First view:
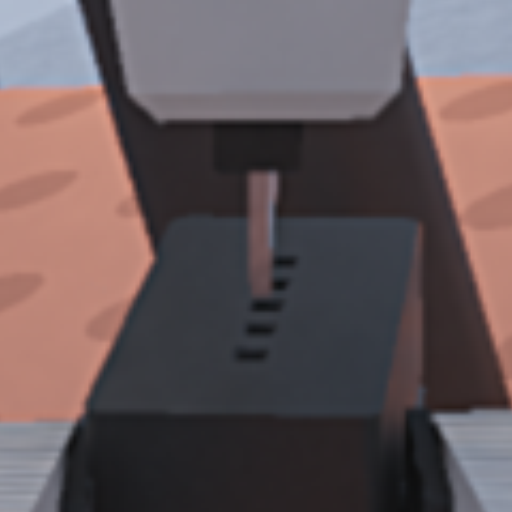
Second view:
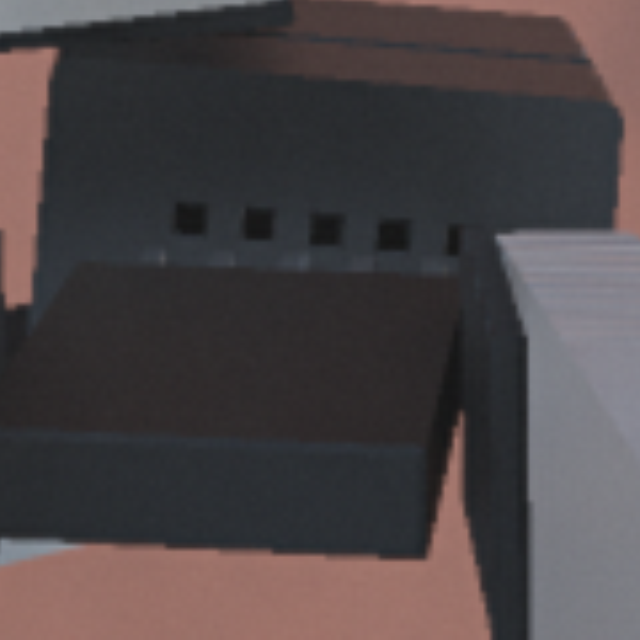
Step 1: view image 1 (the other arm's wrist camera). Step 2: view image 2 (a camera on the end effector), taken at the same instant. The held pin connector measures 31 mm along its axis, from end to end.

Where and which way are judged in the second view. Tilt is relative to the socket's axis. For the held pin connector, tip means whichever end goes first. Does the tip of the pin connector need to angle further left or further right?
Further left

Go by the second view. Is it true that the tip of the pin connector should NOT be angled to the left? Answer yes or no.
no

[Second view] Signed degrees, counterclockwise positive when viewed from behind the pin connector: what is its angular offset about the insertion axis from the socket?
+5

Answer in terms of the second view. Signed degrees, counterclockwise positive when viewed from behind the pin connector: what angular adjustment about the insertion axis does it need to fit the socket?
-5

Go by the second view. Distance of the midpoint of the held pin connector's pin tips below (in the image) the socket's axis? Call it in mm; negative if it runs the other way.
0

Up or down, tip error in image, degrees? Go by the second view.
Up 2°

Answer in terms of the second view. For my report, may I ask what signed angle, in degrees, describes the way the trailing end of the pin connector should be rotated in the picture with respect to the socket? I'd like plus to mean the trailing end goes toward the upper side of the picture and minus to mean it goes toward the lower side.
+2°

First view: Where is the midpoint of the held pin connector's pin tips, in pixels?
(265, 228)

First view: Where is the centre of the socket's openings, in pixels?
(266, 305)

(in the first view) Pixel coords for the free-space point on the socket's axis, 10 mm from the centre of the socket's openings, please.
(259, 135)

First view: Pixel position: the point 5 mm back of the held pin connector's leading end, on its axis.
(264, 147)

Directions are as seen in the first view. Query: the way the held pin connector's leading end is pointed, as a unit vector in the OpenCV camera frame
[0.02, 0.96, 0.28]

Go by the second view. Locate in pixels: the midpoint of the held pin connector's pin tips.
(294, 263)

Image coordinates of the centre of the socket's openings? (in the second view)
(325, 231)

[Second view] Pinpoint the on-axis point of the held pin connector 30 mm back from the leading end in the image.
(197, 487)

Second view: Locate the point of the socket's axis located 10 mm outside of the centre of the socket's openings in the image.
(333, 286)

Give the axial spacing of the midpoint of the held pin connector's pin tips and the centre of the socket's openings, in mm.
5 mm

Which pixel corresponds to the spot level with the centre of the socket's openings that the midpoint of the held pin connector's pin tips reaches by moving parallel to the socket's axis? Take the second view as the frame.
(292, 235)

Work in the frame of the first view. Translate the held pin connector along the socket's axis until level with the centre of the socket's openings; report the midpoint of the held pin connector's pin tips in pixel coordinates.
(268, 316)

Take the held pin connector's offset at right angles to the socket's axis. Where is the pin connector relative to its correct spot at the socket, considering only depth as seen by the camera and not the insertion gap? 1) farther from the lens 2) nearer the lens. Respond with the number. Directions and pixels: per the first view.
2

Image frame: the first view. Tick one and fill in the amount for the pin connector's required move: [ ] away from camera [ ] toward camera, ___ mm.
Away from camera, 2 mm
